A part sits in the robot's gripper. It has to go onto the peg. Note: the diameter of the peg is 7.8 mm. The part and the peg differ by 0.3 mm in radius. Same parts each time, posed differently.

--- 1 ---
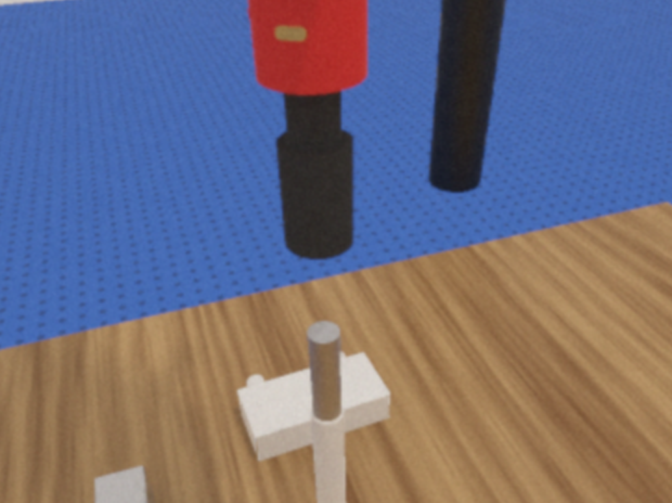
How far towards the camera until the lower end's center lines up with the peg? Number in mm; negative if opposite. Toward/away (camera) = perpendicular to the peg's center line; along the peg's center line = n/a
0.0
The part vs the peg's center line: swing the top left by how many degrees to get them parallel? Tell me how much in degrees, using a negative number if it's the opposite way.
0
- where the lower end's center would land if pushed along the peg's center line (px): (323, 332)

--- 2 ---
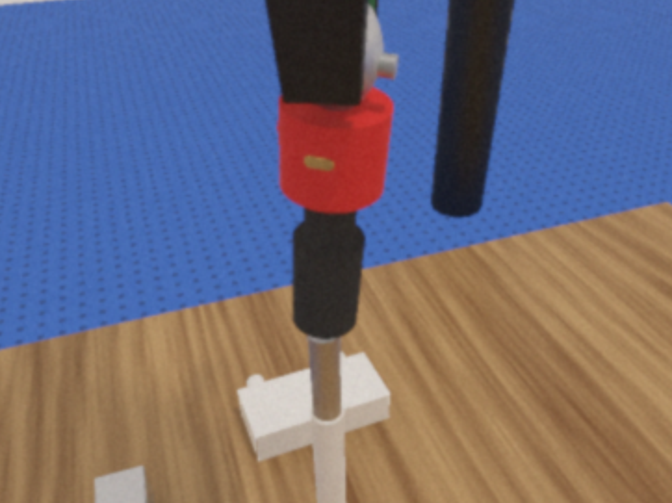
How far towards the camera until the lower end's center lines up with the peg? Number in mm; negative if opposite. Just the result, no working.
-3.8
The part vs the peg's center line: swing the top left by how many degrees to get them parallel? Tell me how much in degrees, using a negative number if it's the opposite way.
4
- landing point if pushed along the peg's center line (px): (325, 342)
